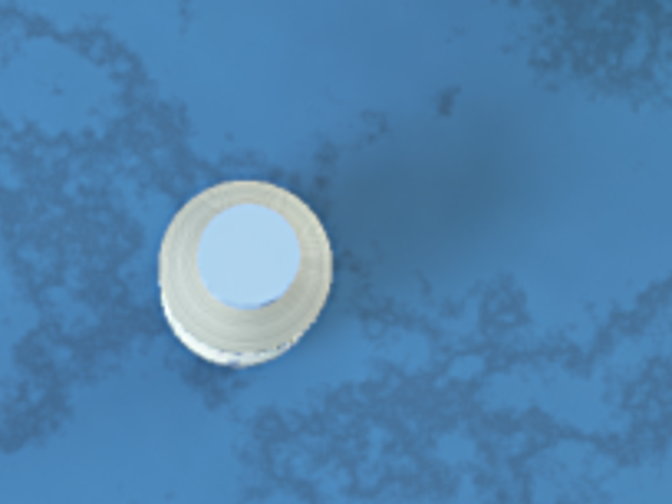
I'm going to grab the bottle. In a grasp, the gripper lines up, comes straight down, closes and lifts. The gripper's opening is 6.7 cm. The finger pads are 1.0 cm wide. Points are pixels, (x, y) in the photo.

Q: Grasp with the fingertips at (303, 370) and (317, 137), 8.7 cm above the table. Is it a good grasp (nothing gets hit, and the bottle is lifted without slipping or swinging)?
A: No
